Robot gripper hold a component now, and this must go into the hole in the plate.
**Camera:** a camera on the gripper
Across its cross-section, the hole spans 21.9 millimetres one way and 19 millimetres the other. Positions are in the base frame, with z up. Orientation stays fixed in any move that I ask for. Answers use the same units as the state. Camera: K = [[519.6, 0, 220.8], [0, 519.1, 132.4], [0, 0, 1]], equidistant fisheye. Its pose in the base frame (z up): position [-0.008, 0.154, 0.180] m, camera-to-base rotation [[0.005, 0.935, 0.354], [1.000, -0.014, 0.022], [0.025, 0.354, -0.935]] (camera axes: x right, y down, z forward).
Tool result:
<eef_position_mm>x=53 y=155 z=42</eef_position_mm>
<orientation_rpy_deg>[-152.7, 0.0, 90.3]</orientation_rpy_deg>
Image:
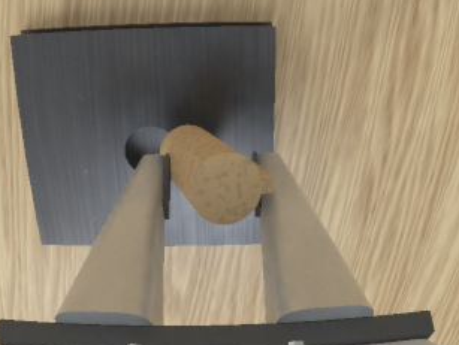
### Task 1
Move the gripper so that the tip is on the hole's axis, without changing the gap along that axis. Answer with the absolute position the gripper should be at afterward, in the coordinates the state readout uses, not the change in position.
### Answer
x=56 y=142 z=42

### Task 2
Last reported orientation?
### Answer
[-152.7, 0.0, 90.3]
